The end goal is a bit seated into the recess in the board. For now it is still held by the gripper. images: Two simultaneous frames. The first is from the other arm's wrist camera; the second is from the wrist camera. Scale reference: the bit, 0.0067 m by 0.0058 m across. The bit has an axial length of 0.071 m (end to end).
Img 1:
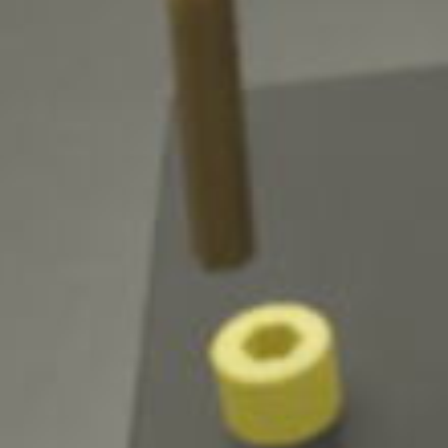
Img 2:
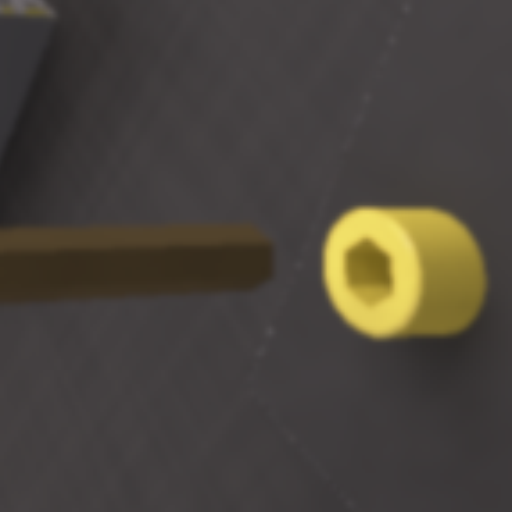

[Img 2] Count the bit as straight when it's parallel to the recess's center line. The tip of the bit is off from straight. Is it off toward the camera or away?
away
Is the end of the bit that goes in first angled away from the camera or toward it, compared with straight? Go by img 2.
away
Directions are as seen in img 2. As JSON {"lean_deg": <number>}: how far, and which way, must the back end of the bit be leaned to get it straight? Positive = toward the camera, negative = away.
{"lean_deg": -5}
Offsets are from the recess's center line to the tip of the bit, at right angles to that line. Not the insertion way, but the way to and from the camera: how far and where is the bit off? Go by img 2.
2.7 mm too far from the camera
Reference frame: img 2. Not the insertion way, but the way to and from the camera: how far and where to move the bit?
2.7 mm closer to the camera
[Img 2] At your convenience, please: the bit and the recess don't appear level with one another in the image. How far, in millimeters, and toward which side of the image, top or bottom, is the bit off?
Toward the top, 1.6 mm
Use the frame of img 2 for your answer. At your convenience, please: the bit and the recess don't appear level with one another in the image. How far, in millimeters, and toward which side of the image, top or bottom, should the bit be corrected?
Toward the bottom, 1.6 mm
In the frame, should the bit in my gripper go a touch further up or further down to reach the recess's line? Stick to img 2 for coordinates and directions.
down
